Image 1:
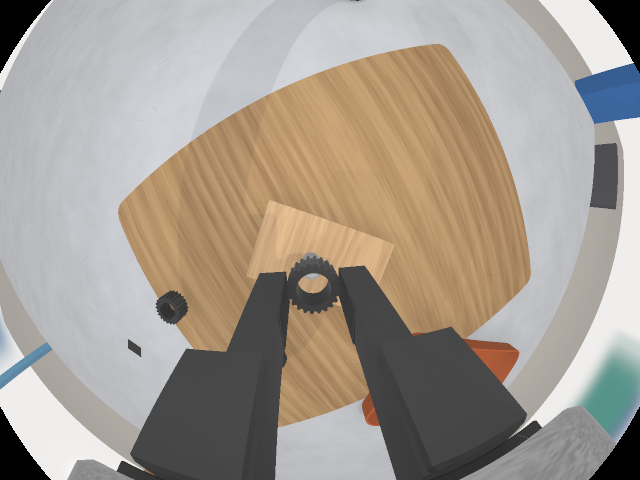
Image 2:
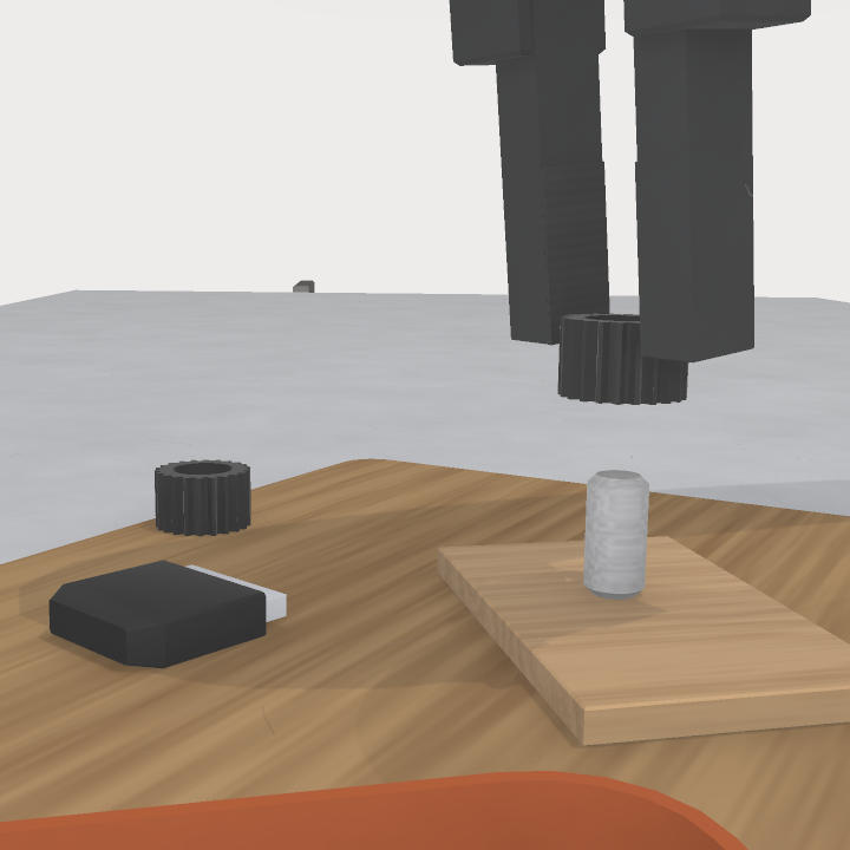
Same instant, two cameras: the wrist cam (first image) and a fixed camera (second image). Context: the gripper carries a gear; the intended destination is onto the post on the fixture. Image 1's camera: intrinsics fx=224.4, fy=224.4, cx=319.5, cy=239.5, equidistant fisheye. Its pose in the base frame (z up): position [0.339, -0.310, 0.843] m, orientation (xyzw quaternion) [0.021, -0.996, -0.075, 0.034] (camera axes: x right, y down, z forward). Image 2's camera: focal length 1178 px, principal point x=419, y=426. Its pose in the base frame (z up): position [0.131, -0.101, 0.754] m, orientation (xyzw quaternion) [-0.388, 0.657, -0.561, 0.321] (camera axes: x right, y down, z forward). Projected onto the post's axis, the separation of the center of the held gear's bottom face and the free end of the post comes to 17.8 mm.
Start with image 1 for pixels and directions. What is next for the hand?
It's lined up and straight, so push it straight on.
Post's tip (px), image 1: x=311, y=270
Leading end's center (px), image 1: x=312, y=279
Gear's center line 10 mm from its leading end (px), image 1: x=313, y=285
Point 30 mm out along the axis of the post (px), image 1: x=313, y=286
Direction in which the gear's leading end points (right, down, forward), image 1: [-0.06, -0.15, 0.99]
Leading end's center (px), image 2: x=621, y=395
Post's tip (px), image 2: x=618, y=474
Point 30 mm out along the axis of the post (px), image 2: x=624, y=340
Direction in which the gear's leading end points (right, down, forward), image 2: [-0.01, 0.99, 0.16]
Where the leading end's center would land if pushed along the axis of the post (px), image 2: x=618, y=474
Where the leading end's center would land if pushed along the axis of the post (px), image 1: x=311, y=270
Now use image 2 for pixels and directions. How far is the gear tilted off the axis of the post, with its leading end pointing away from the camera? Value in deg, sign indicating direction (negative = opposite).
0.0
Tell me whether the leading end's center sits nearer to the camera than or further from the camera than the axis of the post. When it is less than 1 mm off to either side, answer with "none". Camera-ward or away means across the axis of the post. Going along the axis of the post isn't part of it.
none
